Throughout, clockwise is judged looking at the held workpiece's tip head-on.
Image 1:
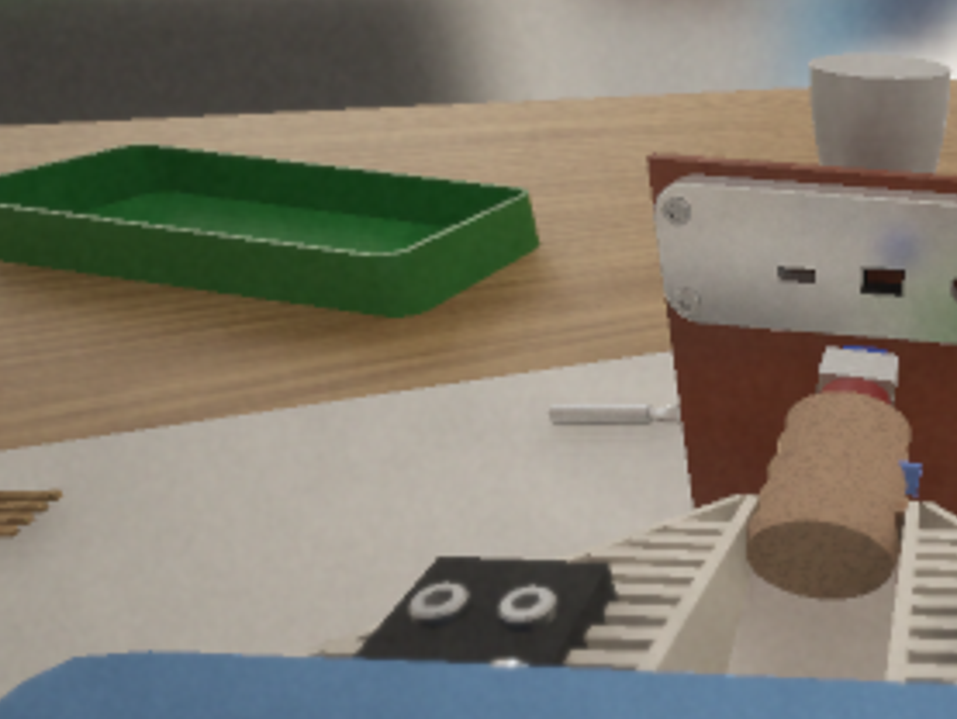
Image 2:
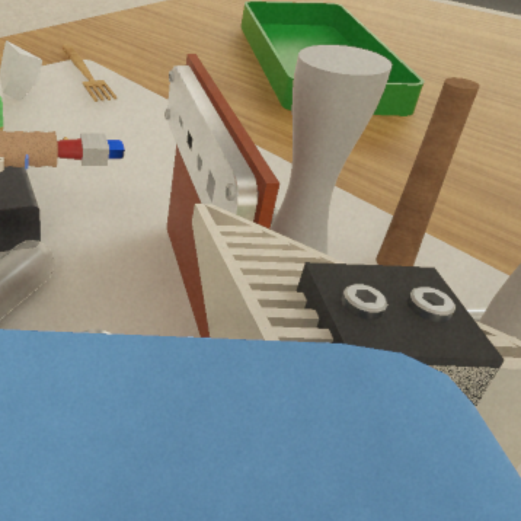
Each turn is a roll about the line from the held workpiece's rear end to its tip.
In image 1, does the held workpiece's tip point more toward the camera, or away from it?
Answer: Away
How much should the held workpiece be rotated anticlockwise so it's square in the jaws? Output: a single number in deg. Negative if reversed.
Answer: -5
